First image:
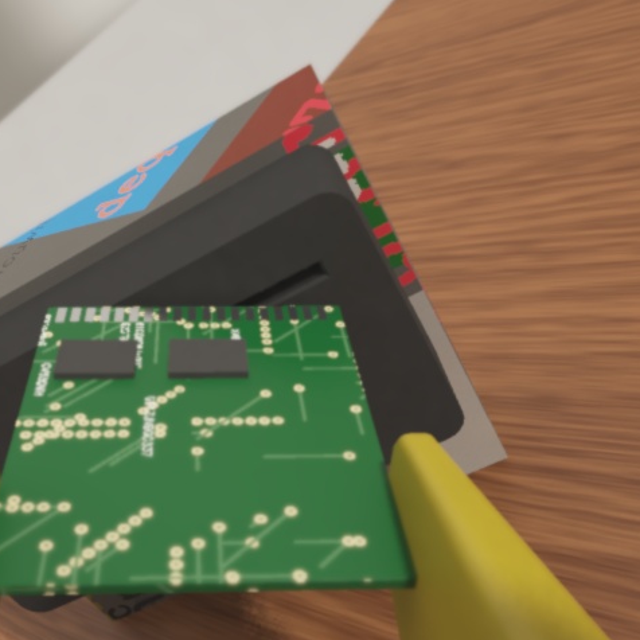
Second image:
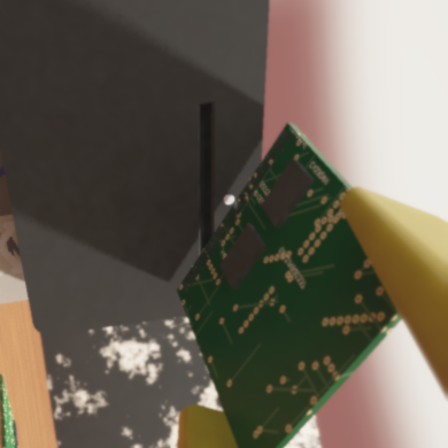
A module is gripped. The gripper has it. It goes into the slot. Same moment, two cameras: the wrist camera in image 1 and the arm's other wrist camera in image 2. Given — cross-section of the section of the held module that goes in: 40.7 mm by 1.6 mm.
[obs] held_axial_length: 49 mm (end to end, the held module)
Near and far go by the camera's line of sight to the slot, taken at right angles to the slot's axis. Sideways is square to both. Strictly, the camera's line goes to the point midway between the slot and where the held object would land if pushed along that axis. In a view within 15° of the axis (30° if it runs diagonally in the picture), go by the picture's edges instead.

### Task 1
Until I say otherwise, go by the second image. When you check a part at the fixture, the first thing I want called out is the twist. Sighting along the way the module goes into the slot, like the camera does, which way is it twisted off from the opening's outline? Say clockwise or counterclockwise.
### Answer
clockwise
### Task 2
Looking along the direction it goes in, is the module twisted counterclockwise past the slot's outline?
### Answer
No.
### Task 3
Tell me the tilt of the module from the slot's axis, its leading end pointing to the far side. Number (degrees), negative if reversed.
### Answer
0
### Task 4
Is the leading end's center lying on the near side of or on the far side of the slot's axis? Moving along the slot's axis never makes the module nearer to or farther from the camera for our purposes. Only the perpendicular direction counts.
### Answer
far side
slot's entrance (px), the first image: (195, 335)
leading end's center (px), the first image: (194, 310)
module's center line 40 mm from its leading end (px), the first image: (196, 515)
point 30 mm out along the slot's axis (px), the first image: (197, 475)
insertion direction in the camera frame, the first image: [-0.03, -0.57, 0.82]
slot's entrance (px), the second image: (206, 202)
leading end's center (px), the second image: (230, 213)
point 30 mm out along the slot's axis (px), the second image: (255, 292)
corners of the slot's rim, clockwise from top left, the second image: (200, 105), (212, 103), (211, 284), (201, 285)
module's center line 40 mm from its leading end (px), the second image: (308, 346)
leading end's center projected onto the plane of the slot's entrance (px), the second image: (228, 209)
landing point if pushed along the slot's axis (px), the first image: (194, 305)
